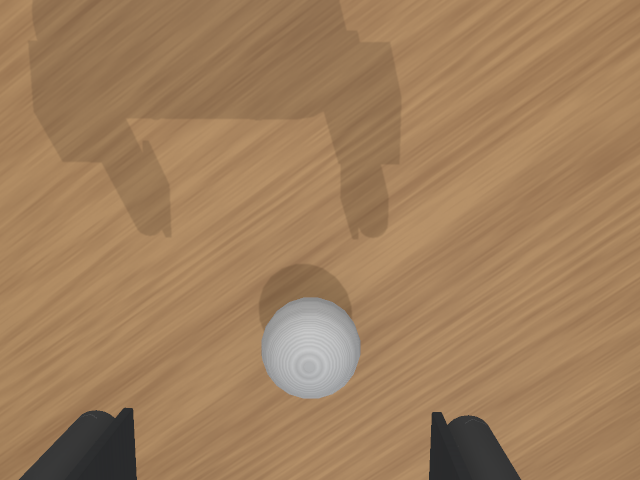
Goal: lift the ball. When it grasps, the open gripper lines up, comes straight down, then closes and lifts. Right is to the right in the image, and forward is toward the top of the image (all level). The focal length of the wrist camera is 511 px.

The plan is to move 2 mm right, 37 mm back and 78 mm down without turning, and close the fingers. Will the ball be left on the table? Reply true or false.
true
